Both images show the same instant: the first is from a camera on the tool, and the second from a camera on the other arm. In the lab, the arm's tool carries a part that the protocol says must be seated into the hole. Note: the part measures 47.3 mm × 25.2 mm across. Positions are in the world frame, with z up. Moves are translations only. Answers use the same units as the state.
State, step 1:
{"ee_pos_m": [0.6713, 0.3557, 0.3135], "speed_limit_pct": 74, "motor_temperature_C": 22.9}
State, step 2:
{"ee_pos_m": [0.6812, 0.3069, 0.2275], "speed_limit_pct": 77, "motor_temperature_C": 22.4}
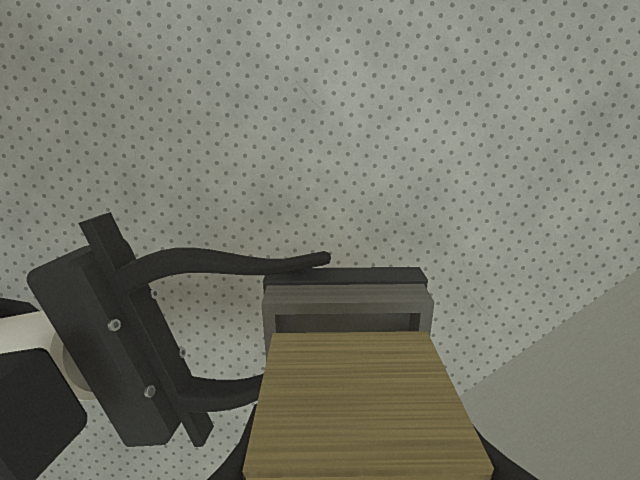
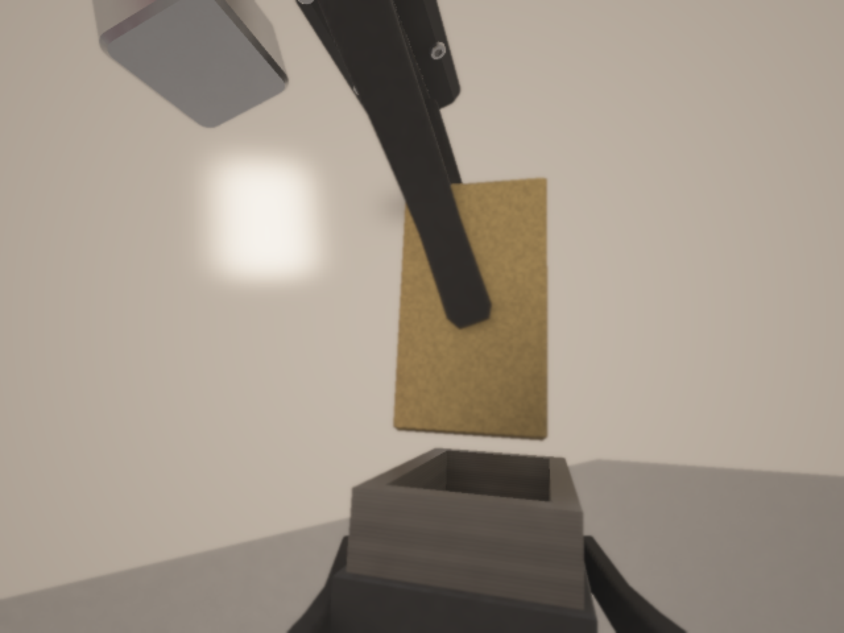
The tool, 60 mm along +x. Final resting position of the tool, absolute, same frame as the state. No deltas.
[0.7412, 0.3069, 0.2275]
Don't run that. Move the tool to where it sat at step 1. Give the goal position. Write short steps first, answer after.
Now at [0.6812, 0.3069, 0.2275]
Move by [-0.0099, 0.0488, 0.0860]
x: 0.6812 - 0.0099 = 0.6713
y: 0.3069 + 0.0488 = 0.3557
z: 0.2275 + 0.0860 = 0.3135
=> [0.6713, 0.3557, 0.3135]
